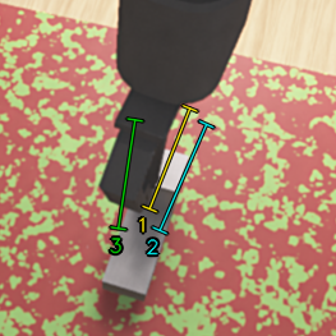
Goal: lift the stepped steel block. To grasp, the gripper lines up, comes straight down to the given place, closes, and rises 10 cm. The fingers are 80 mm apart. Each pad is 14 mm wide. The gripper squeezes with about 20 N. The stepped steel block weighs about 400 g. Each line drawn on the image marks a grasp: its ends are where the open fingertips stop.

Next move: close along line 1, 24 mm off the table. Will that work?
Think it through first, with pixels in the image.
Open fingertips: [149, 208] and [189, 108]
Way in: clear.
The fingers overlap it by 17 mm from their tips.
Width at the pads: 25 mm
Once gripped, the pads press on it head-on.
Weight: about 400 g
Center of mass: [149, 211], 18 mm horizontally from the middle of where it's gripped
The pads can hold that.
Answer: Yes
